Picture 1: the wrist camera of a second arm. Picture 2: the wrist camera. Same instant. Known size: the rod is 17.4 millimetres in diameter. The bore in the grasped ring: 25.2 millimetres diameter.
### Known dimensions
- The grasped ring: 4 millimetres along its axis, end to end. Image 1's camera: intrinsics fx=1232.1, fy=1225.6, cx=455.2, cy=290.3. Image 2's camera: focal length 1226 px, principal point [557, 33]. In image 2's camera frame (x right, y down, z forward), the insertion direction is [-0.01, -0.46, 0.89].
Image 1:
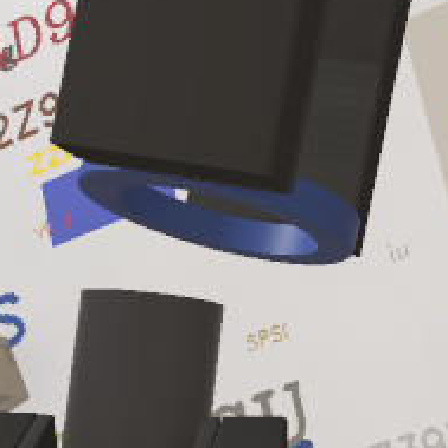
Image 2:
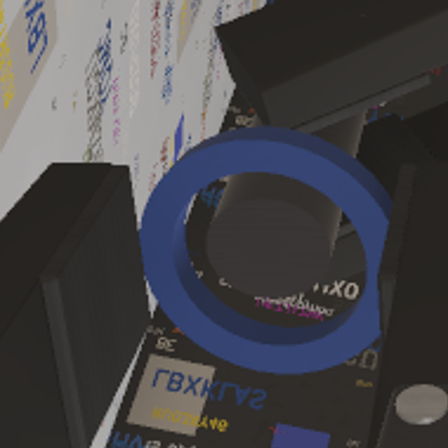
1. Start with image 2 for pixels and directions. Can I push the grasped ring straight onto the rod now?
Not yet. Swing the grasped ring's tail end 8 deg to the right and 4 deg away from the viewer, pivoting on its leading end. Shift the grasped ring 9 mm away from the viewer. Then push it straight on.

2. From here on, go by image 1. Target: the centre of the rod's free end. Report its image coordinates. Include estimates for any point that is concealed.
[153, 298]

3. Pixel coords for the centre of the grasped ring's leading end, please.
[216, 222]

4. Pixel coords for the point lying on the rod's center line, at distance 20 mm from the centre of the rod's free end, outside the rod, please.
[172, 142]

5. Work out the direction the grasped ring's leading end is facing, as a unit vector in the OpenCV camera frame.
[-0.21, 0.95, -0.21]

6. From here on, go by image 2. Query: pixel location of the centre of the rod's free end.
[268, 249]

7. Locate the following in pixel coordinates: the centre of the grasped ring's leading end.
[279, 244]

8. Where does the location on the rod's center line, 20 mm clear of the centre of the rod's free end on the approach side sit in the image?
[237, 348]

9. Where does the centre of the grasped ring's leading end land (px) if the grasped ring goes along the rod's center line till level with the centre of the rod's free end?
[292, 201]

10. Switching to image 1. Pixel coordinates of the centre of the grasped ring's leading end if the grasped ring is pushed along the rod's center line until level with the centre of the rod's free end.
[207, 300]

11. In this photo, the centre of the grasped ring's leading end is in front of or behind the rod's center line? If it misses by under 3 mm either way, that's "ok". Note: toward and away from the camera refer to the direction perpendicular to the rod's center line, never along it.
In front

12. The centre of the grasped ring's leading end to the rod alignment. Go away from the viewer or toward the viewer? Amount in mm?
Away, 6 mm
